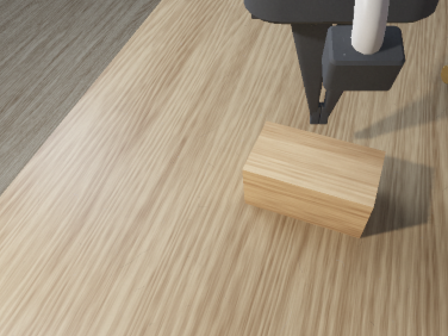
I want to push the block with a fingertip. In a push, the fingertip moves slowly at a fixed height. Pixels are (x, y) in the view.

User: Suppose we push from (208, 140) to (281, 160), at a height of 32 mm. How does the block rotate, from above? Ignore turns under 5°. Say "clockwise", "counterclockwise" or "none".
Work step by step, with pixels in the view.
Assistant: In the view, it goes mostly right.
The center of mass is at (312, 178). Projected to the push's height, it's at (313, 172).
The push's line passes through the center of mass.
Pushing right, through the center of mass, slides it with almost no turn.
Answer: none
